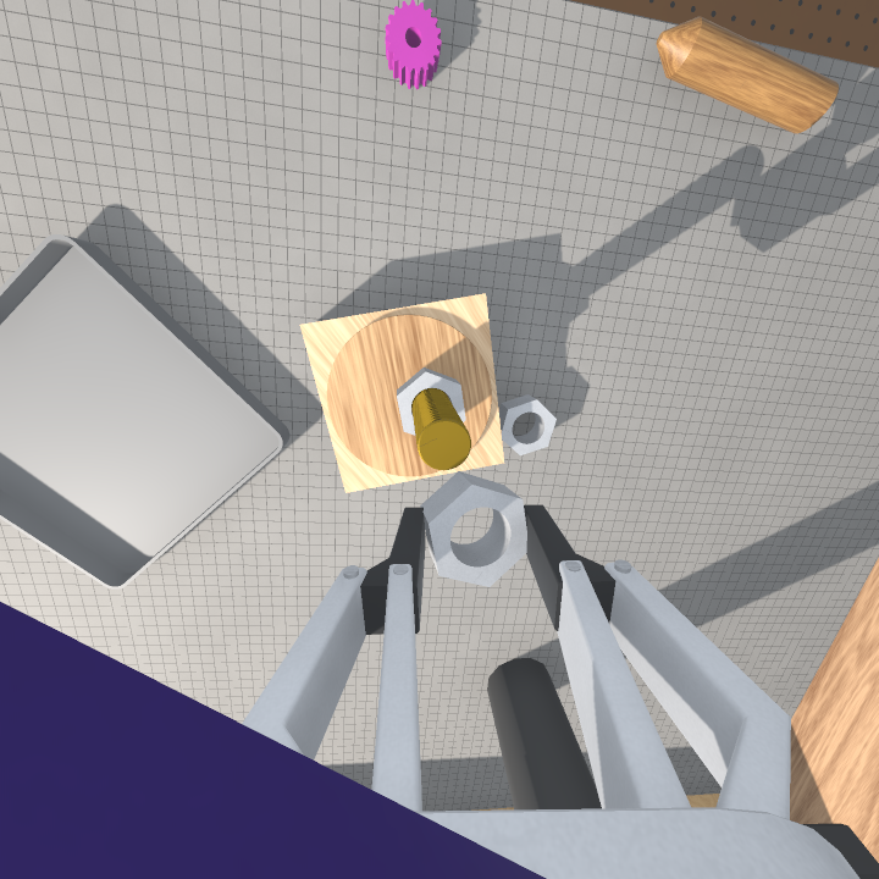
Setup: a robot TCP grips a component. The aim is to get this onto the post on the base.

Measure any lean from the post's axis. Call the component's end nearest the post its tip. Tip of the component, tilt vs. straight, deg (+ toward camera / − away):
-6°

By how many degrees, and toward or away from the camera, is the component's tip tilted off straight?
6 degrees, away from the camera.

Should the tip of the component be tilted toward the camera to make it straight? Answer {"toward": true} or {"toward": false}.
{"toward": true}

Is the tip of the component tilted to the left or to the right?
The tip is tilted to the left.

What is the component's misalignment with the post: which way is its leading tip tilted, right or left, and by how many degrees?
Left, 8 degrees

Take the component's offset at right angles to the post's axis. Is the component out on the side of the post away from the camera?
Yes
